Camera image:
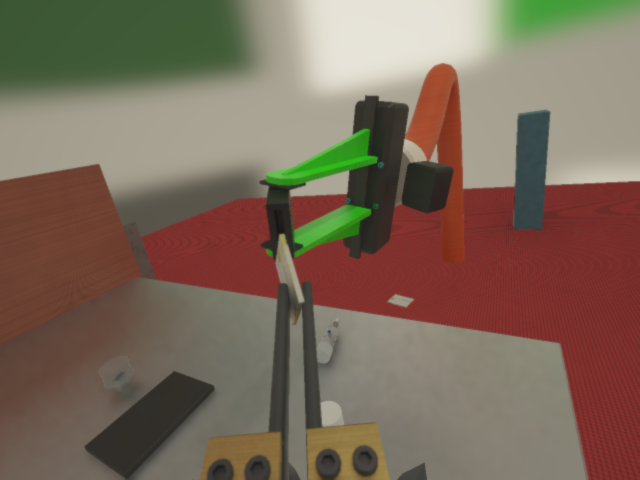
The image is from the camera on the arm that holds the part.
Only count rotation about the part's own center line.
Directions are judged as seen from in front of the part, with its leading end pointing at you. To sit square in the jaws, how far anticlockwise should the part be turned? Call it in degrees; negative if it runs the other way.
-11
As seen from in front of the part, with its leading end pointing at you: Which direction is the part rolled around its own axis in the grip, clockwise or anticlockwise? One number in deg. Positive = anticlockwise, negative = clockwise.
+11
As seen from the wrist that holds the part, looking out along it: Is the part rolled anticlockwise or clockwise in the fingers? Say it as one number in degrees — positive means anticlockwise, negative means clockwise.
-11
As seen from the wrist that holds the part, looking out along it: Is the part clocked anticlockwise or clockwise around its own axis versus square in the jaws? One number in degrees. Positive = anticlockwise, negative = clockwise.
-11
